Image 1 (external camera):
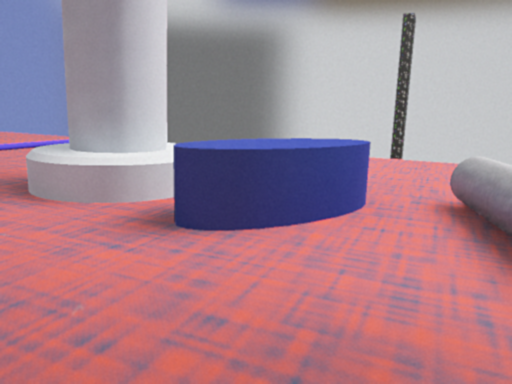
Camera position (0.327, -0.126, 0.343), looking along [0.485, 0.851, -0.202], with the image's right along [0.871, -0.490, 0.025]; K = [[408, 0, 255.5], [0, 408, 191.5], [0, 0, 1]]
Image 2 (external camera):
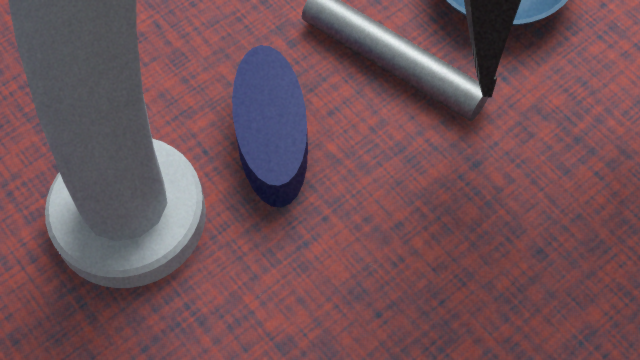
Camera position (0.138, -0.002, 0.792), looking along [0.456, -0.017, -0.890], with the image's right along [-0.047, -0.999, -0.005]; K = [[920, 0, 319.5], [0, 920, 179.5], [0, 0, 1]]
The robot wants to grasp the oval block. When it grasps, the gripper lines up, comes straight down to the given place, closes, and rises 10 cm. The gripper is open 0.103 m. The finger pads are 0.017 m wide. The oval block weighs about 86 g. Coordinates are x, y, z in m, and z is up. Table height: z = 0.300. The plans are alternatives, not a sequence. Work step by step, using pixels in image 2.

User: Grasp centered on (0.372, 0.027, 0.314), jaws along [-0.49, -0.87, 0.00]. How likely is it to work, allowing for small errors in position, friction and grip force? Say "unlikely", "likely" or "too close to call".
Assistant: Open fingertips: (179, 164) and (336, 236)
Their height above the table: 0.014 m
Way in: clear.
The fingers overlap it by 0.016 m from their tips.
They meet a corner or a slope.
That's too steep for friction to hold.
Answer: unlikely

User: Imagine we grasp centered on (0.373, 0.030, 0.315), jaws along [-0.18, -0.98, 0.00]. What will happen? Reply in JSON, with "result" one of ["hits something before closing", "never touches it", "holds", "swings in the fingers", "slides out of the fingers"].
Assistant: Open fingertips: (163, 186) and (339, 207)
Their height above the table: 0.015 m
Way in: clear.
The fingers overlap it by 0.014 m from their tips.
They meet a corner or a slope.
That's too steep for friction to hold.
Answer: {"result": "slides out of the fingers"}

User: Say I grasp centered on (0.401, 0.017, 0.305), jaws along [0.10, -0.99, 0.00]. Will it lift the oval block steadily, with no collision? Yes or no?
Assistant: Open fingertips: (187, 173) and (357, 150)
Their height above the table: 0.005 m
Way in: clear.
The fingers overlap it by 0.025 m from their tips.
Width at the pads: 0.041 m
Once gripped, the pads press on it head-on.
Weight: about 86 g
Center of mass: (270, 125), 0.020 m horizontally from the middle of where it's gripped
The pads can hold that.
Answer: Yes

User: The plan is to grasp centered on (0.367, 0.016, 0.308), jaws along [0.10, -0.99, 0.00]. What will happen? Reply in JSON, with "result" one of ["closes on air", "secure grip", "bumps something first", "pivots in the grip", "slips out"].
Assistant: Open fingertips: (187, 222) and (363, 198)
Their height above the table: 0.008 m
Way in: clear.
The fingers overlap it by 0.021 m from their tips.
They meet a corner or a slope.
That's too steep for friction to hold.
Answer: {"result": "slips out"}

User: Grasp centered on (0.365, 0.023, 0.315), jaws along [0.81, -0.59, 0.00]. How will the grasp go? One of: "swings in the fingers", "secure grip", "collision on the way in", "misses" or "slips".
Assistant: Open fingertips: (210, 279) and (312, 143)
Their height above the table: 0.015 m
Way in: a finger hits the oval block at (307, 127).
Answer: collision on the way in
